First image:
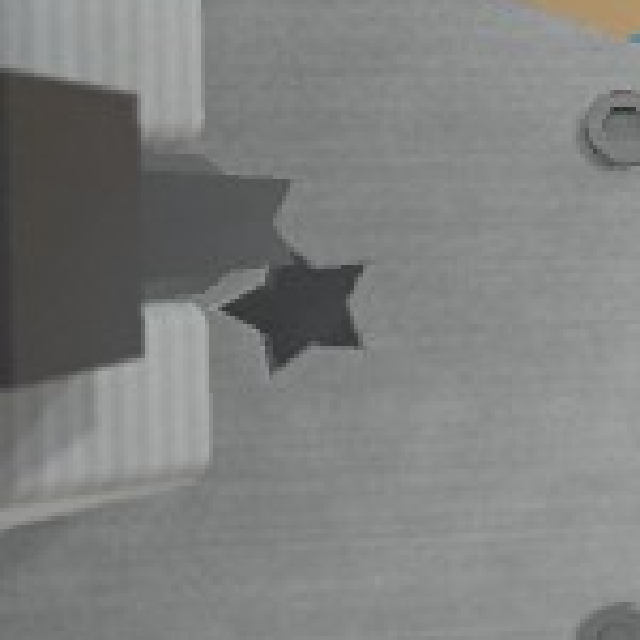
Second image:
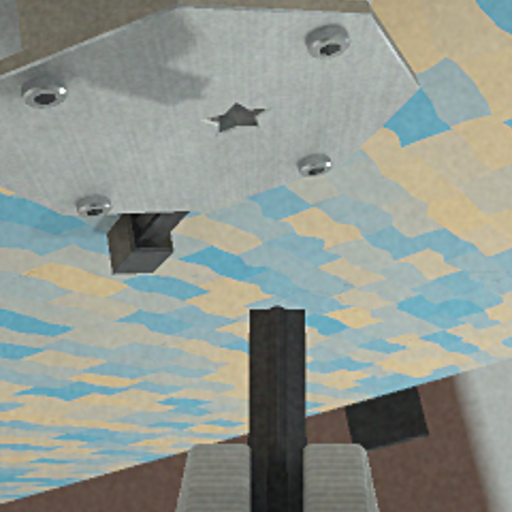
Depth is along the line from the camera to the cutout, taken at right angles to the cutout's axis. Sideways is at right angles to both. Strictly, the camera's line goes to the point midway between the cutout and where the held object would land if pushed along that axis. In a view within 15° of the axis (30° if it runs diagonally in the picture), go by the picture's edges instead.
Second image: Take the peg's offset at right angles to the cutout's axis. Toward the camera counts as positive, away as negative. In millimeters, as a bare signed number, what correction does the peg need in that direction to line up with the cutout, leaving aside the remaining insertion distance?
4.3

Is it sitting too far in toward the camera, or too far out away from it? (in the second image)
Too far out away from it

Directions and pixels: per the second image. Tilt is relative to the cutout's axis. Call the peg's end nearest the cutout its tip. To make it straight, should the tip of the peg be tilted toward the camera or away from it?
The tip should be tilted 2° away from the camera.

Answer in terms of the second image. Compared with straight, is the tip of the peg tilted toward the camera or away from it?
The tip is tilted 2° toward the camera.

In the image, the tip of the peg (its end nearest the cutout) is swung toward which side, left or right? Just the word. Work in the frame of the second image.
right

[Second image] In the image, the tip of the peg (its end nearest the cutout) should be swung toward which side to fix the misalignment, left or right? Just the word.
left

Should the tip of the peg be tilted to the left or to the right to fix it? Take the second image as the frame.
The tip should be tilted to the left.
